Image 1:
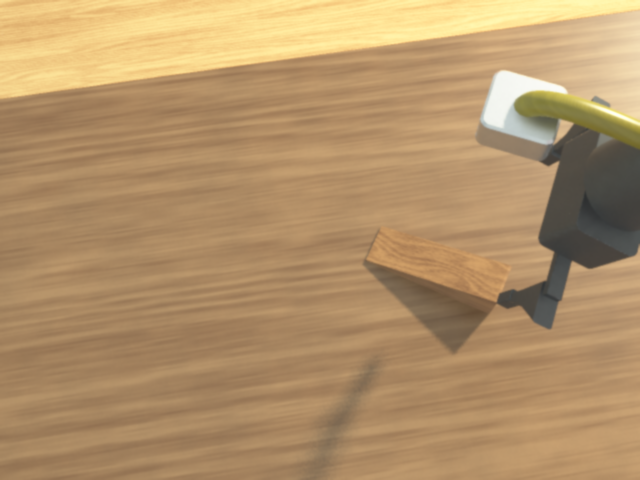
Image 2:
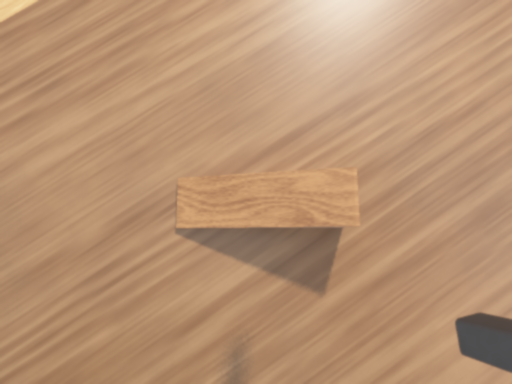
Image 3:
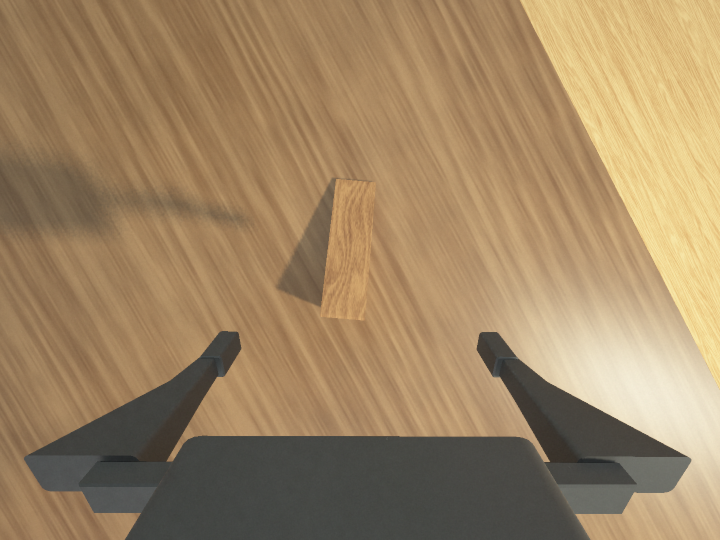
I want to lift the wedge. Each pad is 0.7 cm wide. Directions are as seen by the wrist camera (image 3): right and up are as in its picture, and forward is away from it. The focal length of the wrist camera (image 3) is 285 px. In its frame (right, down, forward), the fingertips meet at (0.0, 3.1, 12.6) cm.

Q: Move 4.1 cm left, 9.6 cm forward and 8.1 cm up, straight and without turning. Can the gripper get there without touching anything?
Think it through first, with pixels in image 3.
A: Path of the gripper's tip: (359, 340) to (307, 205)
Height above the table: 11.9 cm to 2.0 cm
Nothing is in the way.
Answer: Yes

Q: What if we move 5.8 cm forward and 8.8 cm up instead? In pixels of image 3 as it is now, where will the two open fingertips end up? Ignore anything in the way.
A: (278, 182) and (440, 182)

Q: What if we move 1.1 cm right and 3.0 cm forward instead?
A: (283, 326) and (474, 327)
